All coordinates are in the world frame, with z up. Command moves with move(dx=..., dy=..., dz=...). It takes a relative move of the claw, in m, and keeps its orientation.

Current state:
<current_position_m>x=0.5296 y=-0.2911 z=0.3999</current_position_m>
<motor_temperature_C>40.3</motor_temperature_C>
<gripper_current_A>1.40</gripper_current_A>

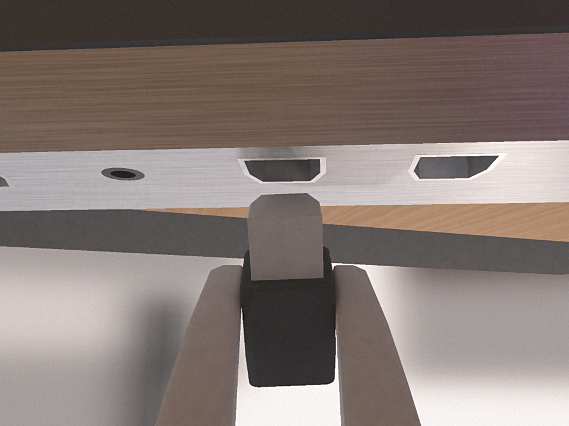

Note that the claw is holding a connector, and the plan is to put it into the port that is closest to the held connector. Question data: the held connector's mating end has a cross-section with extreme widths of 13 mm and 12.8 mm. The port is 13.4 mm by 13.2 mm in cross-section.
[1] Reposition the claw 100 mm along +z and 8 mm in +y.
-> move(dx=0.0000, dy=0.0080, dz=0.1000)
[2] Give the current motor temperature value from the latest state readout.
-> 40.3 C
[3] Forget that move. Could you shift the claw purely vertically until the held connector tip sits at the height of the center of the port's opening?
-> move(dx=0.0000, dy=0.0000, dz=-0.0065)
